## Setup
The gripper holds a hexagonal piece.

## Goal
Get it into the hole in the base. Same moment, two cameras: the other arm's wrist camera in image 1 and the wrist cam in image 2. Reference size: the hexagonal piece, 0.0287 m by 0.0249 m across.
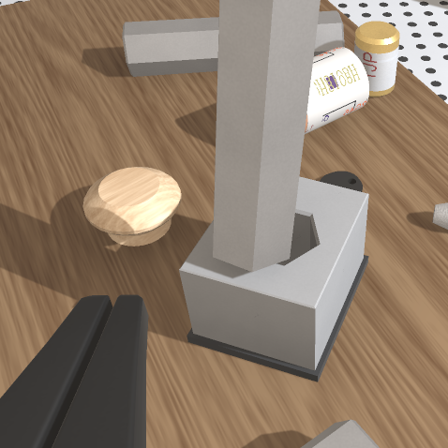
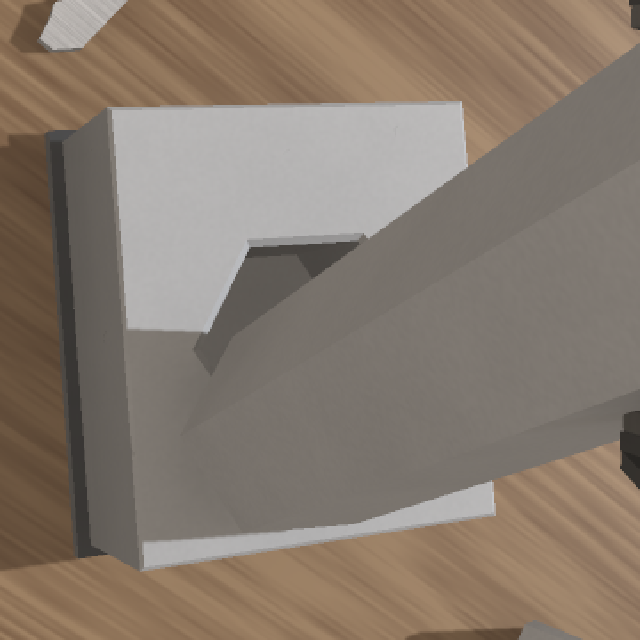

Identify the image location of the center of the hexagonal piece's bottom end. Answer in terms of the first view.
(250, 247)
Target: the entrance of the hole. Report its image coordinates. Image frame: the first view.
(277, 232)
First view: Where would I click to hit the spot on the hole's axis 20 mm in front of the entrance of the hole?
(275, 189)
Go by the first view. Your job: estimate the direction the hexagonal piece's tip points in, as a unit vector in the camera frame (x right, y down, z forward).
[-0.15, 0.78, 0.61]
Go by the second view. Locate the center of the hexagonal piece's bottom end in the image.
(290, 432)
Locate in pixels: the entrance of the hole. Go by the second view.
(314, 338)
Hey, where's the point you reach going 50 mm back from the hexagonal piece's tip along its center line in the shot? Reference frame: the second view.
(441, 356)
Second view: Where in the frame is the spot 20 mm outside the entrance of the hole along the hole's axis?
(362, 336)
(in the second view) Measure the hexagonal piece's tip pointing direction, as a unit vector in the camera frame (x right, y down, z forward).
[-0.52, 0.26, 0.81]
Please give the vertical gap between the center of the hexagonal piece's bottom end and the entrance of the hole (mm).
3 mm
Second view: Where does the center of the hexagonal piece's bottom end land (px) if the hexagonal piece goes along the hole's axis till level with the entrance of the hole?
(284, 431)
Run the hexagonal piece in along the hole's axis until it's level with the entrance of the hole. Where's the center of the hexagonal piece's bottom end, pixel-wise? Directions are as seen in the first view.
(251, 252)
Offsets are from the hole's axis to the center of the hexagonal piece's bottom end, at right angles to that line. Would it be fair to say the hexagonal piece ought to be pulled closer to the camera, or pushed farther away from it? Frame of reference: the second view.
pushed
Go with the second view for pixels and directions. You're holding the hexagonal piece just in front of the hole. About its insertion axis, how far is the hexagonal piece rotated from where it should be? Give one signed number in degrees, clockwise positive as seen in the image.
+4.1°
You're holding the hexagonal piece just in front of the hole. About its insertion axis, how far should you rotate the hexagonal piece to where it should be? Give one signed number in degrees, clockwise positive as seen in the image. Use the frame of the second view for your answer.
-4.1°
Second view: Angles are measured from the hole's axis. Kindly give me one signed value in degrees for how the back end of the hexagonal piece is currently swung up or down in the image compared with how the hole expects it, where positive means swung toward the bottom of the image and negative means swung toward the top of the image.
-10.9°
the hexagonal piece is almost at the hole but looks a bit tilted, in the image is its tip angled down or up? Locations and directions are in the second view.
its tip is angled down.
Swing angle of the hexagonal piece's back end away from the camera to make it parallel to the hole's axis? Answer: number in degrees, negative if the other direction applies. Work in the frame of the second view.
-1.7
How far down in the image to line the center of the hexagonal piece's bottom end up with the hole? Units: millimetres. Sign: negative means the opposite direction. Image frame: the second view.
-12
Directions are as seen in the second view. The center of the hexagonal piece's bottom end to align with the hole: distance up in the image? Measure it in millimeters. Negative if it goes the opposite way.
12
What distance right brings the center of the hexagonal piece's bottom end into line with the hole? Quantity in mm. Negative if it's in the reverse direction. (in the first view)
10
